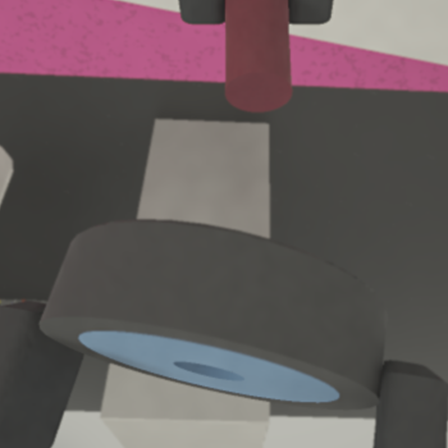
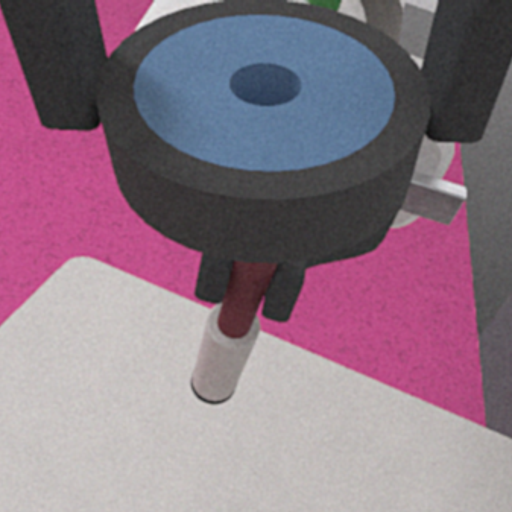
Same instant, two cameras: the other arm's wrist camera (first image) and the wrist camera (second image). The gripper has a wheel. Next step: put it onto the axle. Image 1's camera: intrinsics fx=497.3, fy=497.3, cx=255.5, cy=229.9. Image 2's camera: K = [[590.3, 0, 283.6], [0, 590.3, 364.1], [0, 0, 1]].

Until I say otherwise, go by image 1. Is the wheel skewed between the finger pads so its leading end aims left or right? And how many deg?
0 degrees
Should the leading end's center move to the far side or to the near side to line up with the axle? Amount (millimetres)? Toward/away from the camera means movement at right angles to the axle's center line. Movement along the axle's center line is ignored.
12.1 mm to the near side
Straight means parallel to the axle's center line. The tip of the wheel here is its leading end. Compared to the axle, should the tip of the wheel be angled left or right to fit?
Left.
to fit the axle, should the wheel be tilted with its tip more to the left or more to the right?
left
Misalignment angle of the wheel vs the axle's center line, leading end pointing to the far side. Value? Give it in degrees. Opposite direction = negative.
+5
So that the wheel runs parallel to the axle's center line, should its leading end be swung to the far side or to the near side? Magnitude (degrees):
5 degrees to the near side
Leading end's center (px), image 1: (228,290)
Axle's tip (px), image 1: (258,93)
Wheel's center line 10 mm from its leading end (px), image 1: (212,356)
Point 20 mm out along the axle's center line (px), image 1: (261,221)
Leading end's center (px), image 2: (264,155)
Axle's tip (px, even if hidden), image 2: (272,213)
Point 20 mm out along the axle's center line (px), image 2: (296,142)
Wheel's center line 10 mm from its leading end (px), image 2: (265,98)
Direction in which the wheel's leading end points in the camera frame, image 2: [-0.04, 0.53, 0.85]
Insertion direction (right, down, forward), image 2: [-0.24, 0.40, 0.88]
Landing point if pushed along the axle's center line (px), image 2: (236,251)
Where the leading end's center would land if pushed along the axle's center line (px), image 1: (228,136)
